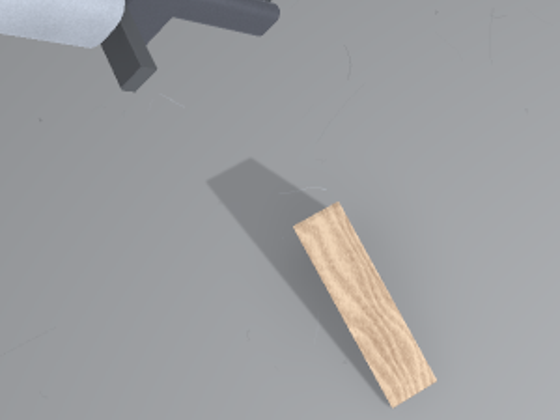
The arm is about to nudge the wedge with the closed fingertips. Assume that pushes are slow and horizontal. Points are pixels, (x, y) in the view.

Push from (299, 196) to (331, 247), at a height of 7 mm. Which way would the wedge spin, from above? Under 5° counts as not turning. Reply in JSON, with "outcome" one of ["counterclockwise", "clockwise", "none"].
{"outcome": "none"}

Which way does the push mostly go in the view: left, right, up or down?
down
